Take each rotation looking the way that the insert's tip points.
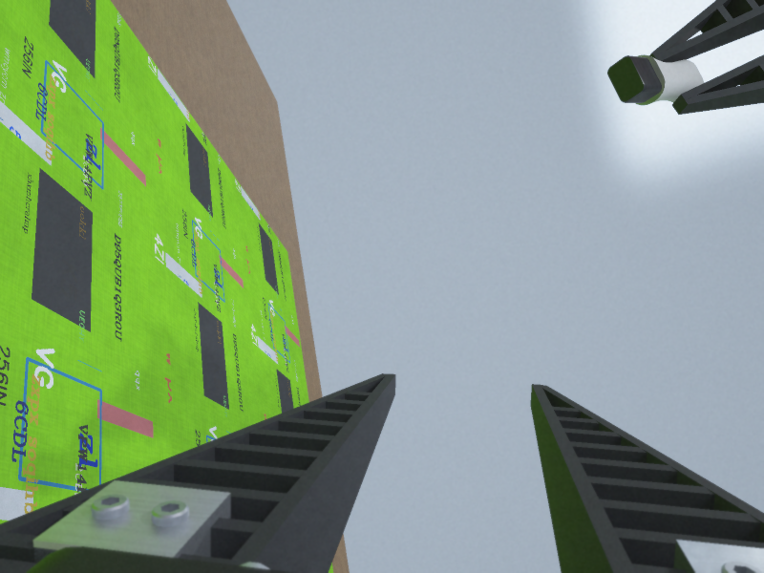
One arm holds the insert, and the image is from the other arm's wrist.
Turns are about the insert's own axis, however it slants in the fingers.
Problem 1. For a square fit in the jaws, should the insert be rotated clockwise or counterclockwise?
clockwise
